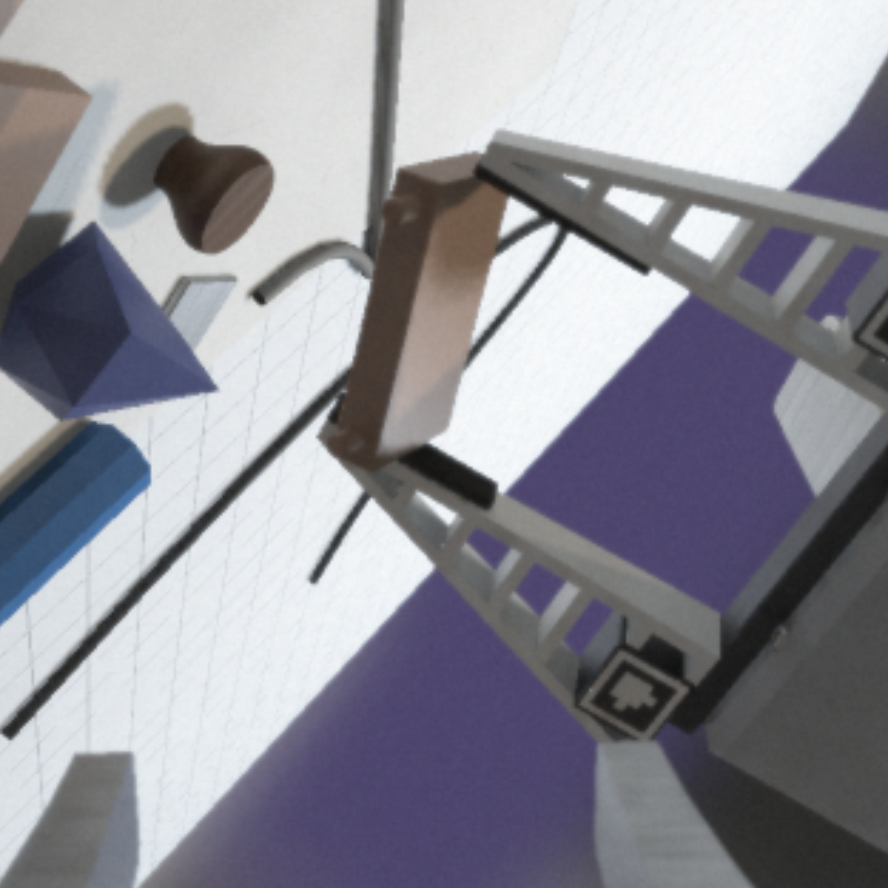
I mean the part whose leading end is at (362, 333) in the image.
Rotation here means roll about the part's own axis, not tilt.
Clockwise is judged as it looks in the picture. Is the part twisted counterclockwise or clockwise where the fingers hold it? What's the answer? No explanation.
counterclockwise

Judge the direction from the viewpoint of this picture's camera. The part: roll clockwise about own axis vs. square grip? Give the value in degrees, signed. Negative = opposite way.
-17

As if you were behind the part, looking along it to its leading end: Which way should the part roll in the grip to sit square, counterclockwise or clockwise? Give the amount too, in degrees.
counterclockwise, 17 deg

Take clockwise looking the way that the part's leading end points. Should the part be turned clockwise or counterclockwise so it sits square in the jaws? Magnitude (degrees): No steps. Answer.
counterclockwise, 17 deg
